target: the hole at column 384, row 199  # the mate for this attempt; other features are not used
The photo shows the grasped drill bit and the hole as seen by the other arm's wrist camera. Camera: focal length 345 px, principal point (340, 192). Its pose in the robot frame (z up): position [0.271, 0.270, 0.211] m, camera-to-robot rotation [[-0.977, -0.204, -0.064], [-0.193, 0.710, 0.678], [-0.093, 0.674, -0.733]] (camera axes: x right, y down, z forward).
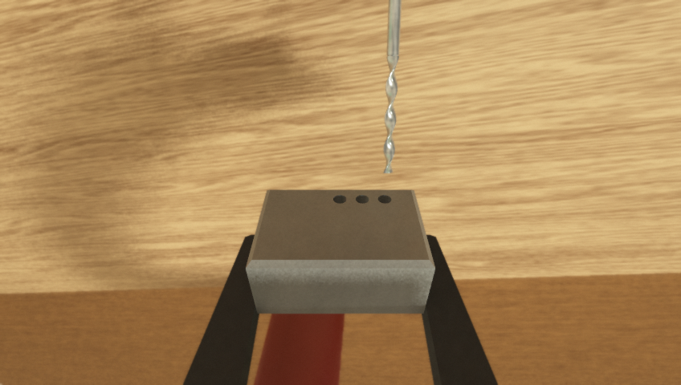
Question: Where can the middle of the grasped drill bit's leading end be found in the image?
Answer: (388, 172)

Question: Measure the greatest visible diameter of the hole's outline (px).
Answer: 13

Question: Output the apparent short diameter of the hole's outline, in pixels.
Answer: 8

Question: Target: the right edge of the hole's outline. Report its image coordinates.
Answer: (391, 199)

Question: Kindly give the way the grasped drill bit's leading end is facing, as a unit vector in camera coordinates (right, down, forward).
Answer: [0.00, 0.96, 0.29]

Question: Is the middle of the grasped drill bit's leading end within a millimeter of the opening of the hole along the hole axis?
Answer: no

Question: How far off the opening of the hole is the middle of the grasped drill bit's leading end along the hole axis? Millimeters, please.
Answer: 3 mm

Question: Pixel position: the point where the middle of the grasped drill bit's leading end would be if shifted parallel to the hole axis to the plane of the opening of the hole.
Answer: (387, 183)

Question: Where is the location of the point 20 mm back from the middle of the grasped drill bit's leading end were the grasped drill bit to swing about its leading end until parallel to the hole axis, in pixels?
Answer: (395, 99)

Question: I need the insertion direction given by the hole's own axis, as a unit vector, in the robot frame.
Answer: [-0.20, 0.98, 0.07]

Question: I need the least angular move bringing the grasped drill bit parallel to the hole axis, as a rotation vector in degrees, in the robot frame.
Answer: [-21, -4, -2]

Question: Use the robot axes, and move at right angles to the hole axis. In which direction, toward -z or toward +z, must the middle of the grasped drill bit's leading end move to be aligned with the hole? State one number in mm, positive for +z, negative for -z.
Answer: 7

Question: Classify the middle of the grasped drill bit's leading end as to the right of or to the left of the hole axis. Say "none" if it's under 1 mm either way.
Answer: none

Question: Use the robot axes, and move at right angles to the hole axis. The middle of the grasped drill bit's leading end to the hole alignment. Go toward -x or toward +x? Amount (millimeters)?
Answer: 1 mm +x

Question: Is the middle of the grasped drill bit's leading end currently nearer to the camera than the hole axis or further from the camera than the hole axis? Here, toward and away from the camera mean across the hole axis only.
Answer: further

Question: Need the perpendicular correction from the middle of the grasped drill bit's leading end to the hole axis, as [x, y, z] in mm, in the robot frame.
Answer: [0.8, -0.4, 6.9]

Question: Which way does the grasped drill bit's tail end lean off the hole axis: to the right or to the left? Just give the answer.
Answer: left

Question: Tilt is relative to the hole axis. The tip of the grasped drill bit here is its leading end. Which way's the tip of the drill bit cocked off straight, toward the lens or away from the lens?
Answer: Toward
